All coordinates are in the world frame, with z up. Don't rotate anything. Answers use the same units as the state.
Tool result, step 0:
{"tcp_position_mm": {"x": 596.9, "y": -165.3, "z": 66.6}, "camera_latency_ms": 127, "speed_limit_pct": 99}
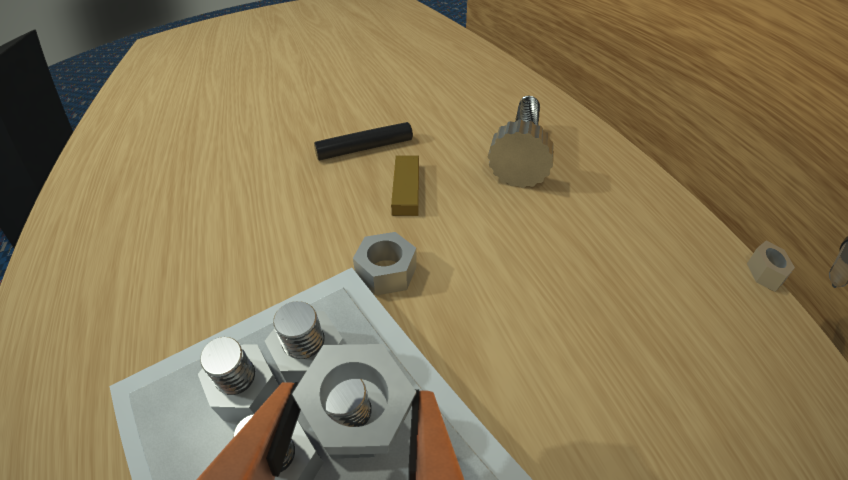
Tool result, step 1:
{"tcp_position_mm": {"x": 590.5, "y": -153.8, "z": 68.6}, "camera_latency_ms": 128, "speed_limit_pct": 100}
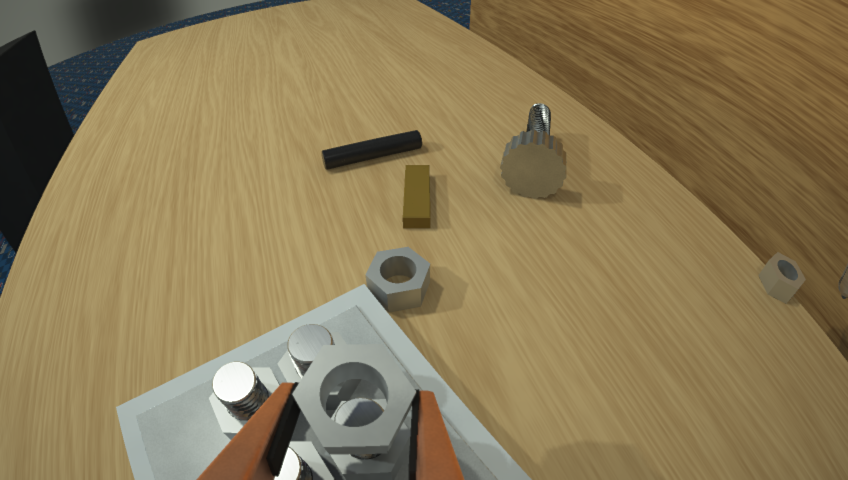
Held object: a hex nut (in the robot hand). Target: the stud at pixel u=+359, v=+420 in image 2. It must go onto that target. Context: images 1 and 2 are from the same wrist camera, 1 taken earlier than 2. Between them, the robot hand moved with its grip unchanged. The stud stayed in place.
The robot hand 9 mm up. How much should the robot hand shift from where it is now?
{"x": 0.0, "y": 0.0, "z": 9.0}
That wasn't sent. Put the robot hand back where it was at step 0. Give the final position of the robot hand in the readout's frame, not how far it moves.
{"x": 596.9, "y": -165.3, "z": 66.6}
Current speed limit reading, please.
100%
